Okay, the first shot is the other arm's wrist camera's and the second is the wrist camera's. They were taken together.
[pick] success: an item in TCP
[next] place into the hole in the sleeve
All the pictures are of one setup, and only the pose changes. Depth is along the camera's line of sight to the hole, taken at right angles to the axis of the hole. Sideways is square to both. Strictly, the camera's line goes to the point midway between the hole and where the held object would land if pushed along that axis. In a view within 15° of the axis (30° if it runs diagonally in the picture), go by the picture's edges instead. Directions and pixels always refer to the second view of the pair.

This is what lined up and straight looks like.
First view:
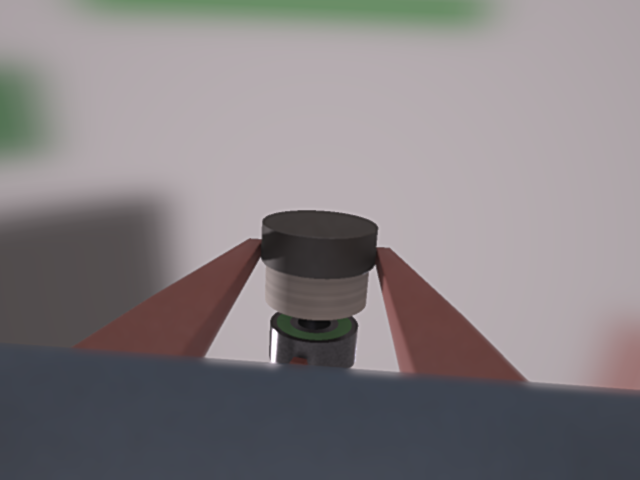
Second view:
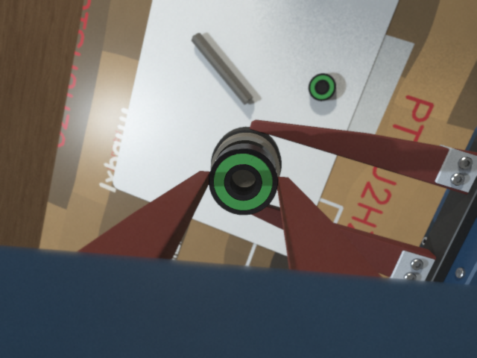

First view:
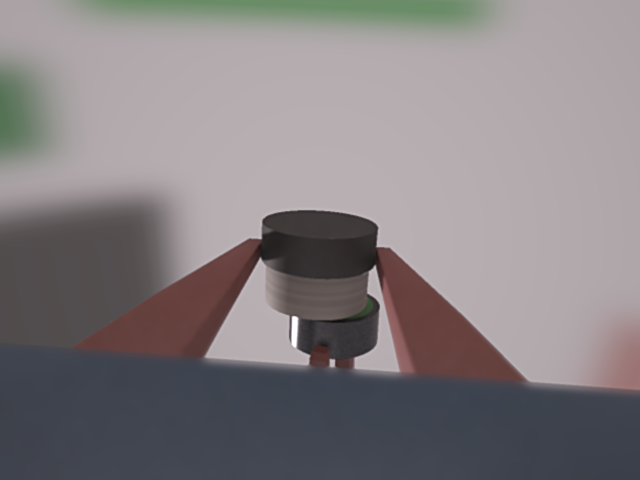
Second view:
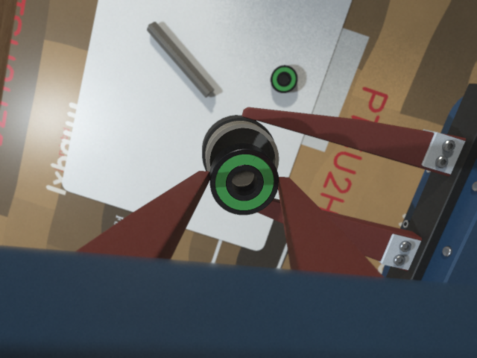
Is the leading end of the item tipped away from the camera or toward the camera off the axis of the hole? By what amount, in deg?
0.9° toward
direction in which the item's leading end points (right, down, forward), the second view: [-0.09, -0.29, 0.95]
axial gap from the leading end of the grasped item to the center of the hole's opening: 1 mm

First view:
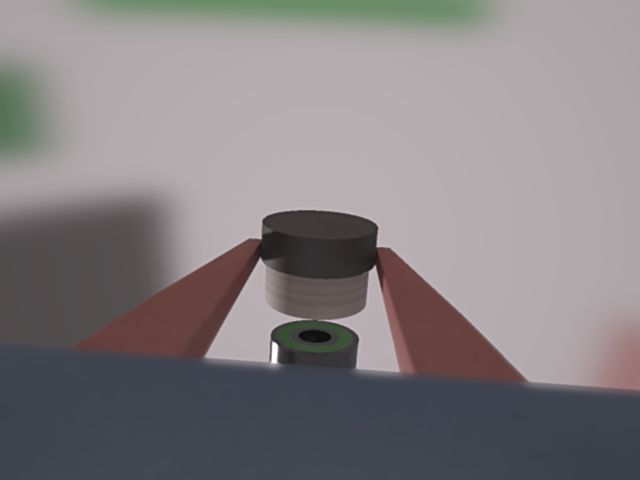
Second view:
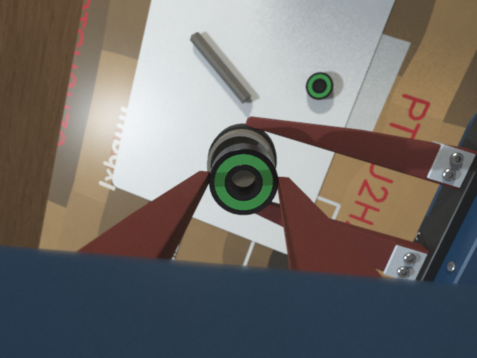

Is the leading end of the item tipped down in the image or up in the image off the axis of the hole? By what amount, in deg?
1.4° up
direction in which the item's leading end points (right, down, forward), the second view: [0.00, -0.28, 0.96]
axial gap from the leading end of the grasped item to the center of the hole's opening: 12 mm

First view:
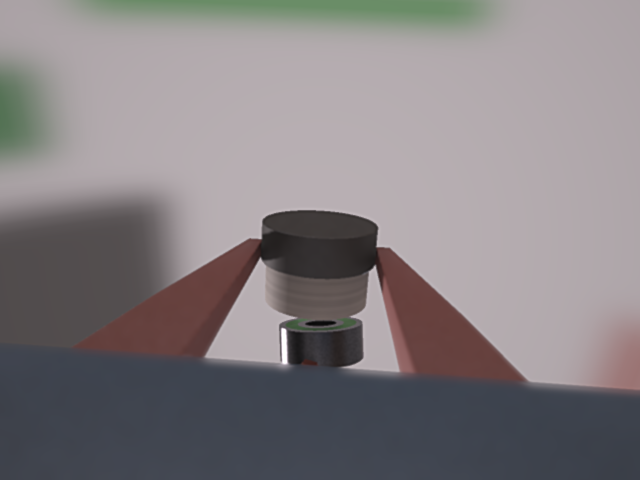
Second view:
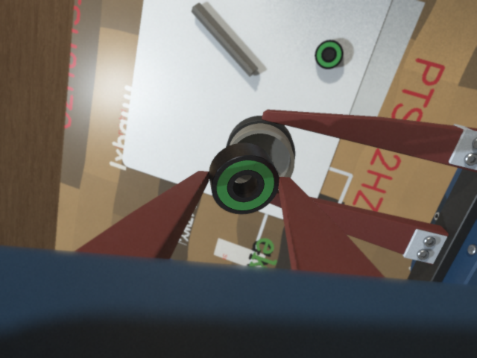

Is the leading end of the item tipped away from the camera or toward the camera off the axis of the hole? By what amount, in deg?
8.6° toward
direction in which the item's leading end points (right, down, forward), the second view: [-0.16, -0.50, 0.85]
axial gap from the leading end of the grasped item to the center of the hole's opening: 12 mm

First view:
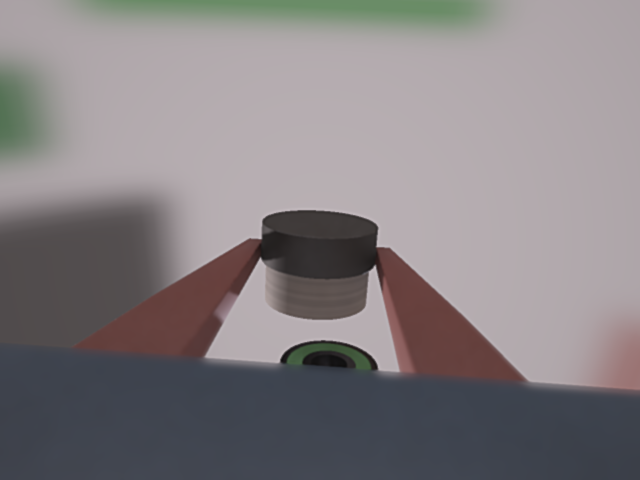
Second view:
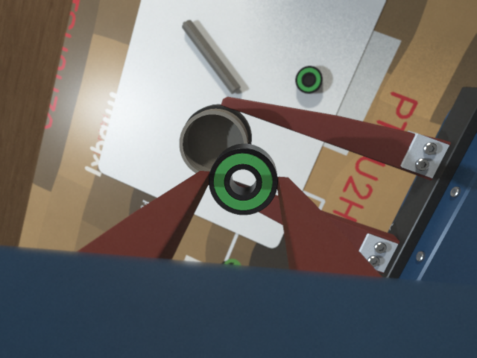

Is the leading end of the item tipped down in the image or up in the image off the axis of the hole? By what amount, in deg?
0.5° down
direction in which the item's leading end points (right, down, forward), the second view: [0.07, -0.25, 0.97]
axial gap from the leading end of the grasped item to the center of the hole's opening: 12 mm
